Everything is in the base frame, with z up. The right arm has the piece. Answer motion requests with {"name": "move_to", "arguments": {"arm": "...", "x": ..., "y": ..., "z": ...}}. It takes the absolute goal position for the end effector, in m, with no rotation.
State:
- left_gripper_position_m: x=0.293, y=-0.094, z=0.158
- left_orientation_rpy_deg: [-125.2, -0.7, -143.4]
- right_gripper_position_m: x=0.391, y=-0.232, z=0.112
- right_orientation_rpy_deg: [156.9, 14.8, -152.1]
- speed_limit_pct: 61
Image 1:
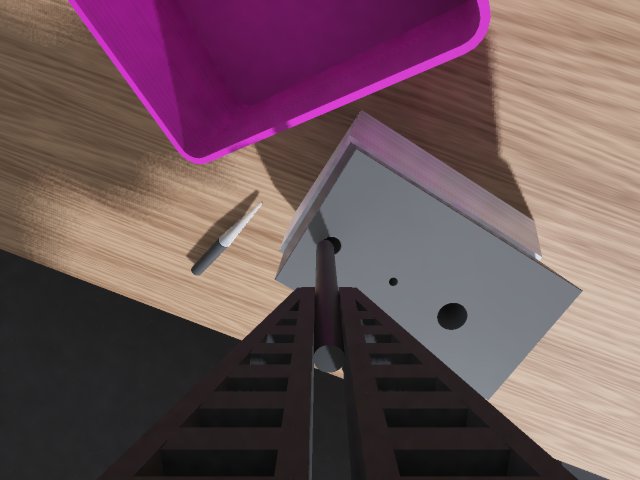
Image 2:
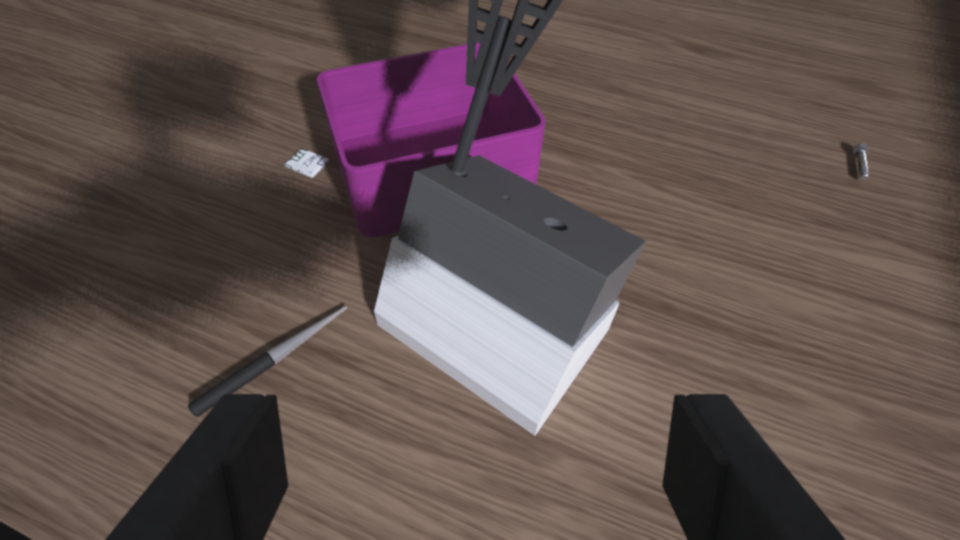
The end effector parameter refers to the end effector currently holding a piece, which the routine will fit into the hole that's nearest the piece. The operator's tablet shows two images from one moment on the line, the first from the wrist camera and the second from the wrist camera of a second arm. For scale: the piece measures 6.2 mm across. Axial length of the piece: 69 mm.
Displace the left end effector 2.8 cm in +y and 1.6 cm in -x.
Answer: {"name": "move_to", "arguments": {"arm": "left", "x": 0.277, "y": -0.066, "z": 0.158}}
